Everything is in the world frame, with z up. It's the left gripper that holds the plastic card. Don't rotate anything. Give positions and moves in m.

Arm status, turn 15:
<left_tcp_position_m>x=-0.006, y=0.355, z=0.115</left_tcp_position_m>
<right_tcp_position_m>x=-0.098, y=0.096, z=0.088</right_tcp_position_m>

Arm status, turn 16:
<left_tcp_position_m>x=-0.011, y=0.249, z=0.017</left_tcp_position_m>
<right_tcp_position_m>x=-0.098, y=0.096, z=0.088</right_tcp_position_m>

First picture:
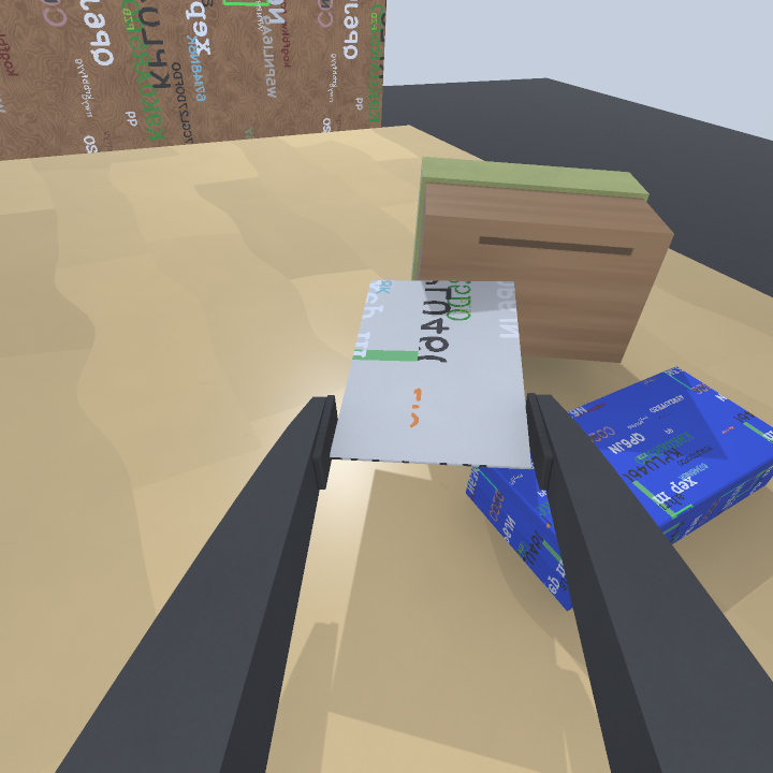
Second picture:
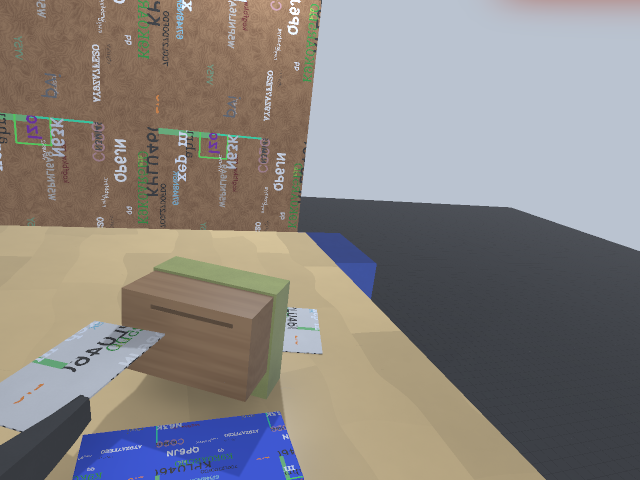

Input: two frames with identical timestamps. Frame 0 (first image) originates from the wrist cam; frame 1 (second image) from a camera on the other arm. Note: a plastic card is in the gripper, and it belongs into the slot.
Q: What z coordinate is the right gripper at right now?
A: 0.088
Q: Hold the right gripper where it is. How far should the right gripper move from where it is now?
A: x=0.000, y=0.000, z=0.000
